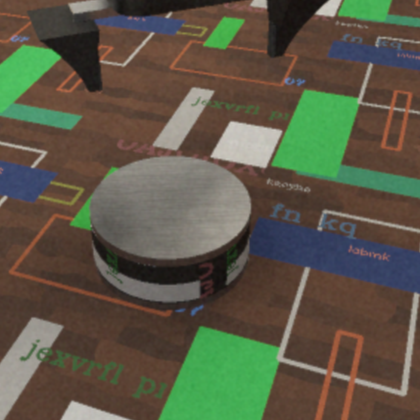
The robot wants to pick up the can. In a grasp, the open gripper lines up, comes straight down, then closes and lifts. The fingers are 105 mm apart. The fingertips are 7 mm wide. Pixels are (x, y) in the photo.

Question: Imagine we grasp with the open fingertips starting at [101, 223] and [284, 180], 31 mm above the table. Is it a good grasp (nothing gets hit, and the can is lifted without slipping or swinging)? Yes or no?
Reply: No
